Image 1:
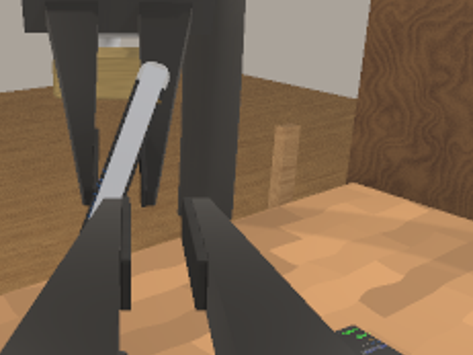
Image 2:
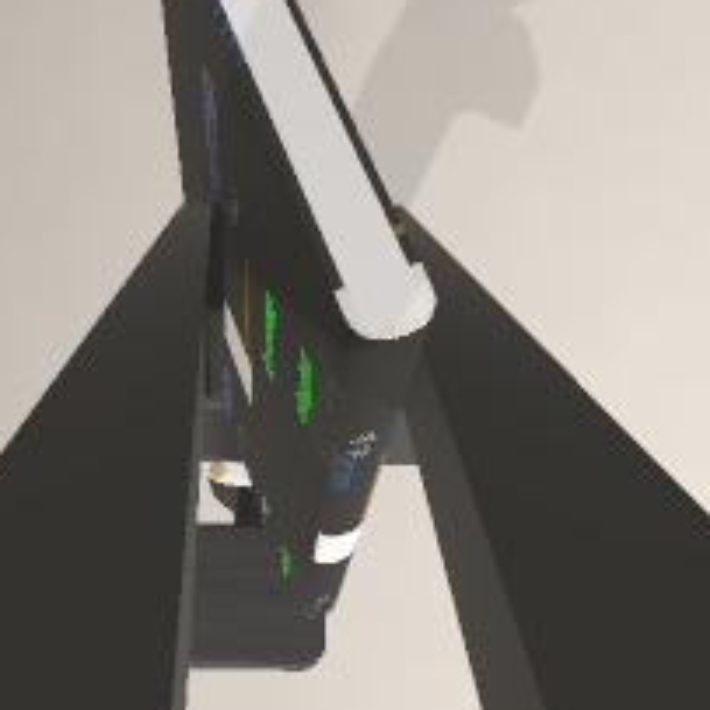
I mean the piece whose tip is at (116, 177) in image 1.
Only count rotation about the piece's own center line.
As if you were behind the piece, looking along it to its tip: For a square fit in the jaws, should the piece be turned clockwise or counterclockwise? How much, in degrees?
20° clockwise
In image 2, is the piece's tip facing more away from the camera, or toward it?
Away
